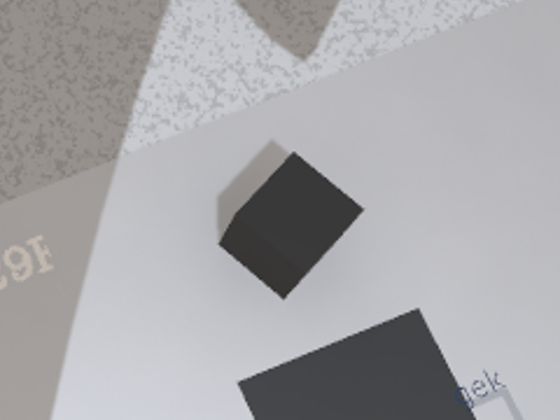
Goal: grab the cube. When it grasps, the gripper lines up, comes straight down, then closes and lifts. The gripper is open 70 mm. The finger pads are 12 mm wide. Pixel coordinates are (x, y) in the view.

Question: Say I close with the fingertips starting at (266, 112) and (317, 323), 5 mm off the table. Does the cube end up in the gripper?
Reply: Yes.
